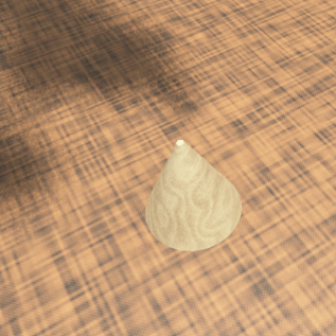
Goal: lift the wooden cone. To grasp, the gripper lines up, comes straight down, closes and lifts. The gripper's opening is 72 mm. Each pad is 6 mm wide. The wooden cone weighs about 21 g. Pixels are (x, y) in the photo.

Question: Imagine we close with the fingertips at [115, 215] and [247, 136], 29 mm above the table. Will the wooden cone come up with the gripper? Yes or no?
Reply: Yes
